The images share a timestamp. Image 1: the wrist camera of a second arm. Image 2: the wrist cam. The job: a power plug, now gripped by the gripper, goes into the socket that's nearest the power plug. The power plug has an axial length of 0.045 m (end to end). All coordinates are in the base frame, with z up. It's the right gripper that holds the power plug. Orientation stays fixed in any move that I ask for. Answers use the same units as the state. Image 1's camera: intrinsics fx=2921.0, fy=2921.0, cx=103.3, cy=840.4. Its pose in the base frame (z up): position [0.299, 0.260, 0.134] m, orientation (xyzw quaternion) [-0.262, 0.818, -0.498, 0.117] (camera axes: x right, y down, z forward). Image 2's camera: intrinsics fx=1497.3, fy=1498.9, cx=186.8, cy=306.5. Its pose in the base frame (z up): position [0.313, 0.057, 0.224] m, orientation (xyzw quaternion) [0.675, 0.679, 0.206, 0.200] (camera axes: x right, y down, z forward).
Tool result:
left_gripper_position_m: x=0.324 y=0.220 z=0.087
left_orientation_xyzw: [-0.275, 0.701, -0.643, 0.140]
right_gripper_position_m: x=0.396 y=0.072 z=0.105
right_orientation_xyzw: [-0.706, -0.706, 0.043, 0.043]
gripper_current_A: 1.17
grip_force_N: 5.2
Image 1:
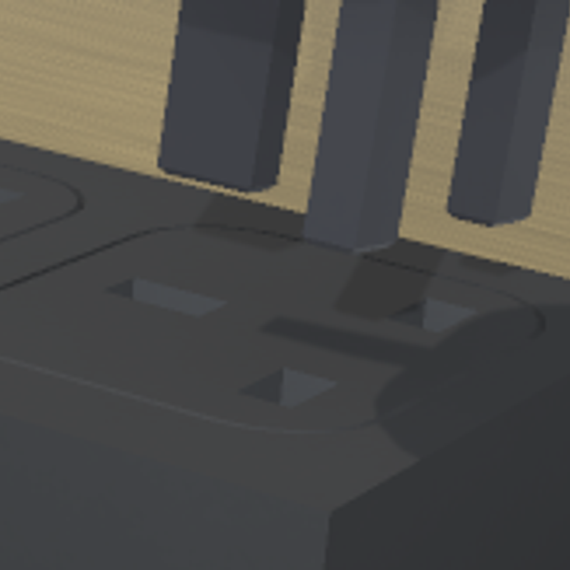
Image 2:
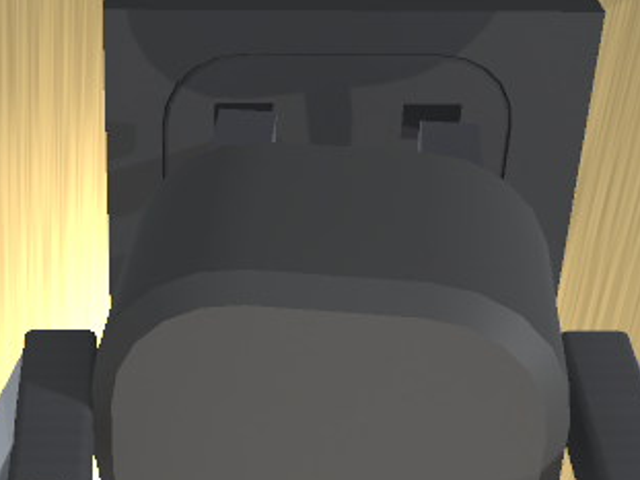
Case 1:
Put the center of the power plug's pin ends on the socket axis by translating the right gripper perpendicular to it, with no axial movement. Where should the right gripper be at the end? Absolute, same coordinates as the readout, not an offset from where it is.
x=0.400 y=0.072 z=0.105

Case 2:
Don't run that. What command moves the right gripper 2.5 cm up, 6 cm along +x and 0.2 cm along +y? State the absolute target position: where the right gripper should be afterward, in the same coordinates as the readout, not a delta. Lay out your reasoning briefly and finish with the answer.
Now at x=0.396 y=0.072 z=0.105
Move by x=0.060 y=0.002 z=0.025
x: 0.396 + 0.060 = 0.456
y: 0.072 + 0.002 = 0.074
z: 0.105 + 0.025 = 0.130
Final answer: x=0.456 y=0.074 z=0.130

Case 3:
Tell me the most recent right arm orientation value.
[-0.706, -0.706, 0.043, 0.043]
